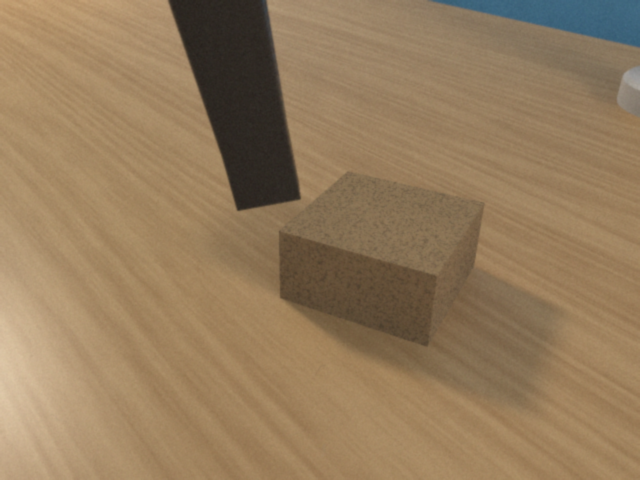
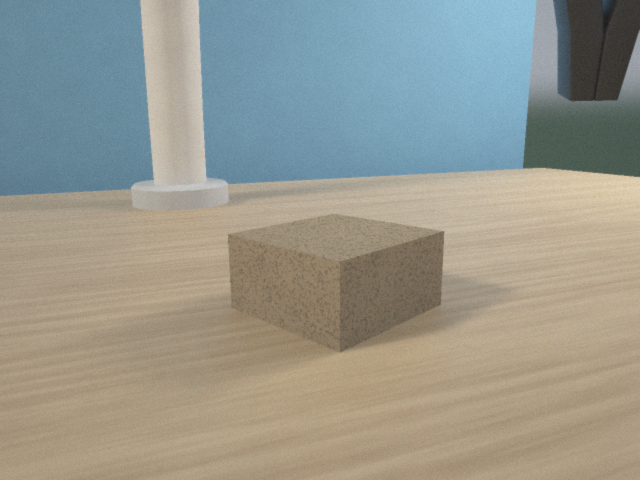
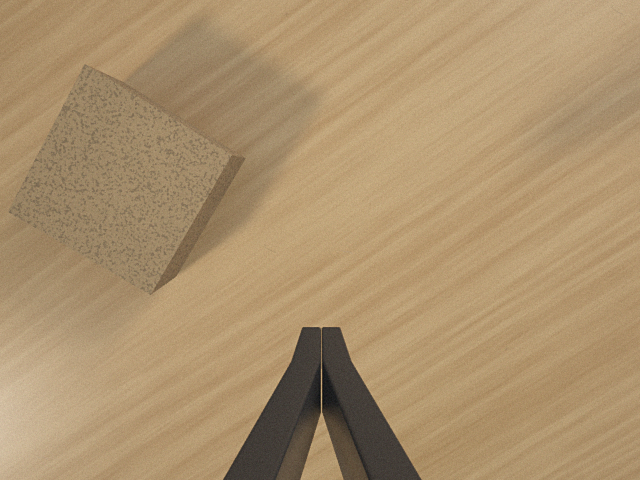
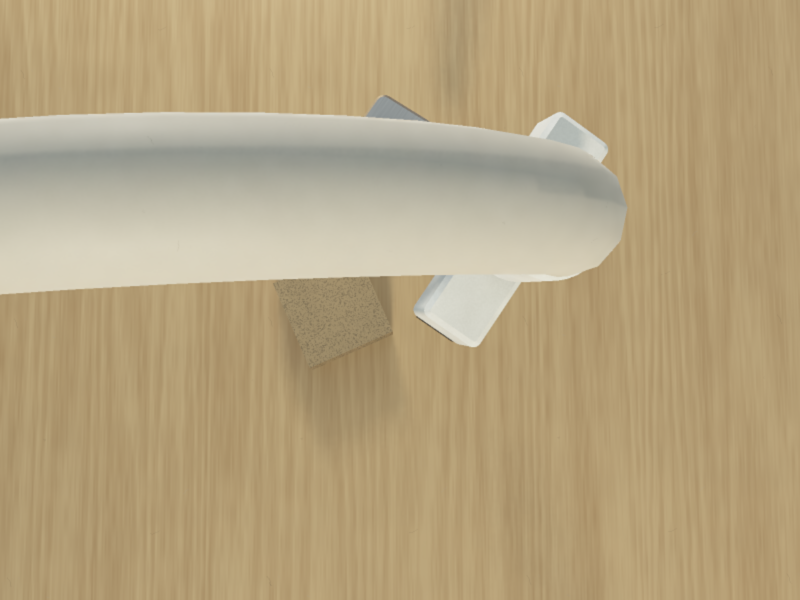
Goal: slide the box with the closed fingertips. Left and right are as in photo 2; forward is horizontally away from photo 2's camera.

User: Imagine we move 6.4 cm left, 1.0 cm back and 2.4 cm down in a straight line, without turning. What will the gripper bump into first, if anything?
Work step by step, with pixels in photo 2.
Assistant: Path of the gripper's tip: (585, 96) to (339, 197)
Height above the table: 7.9 cm to 5.5 cm
Nothing is in the way.
Answer: Nothing
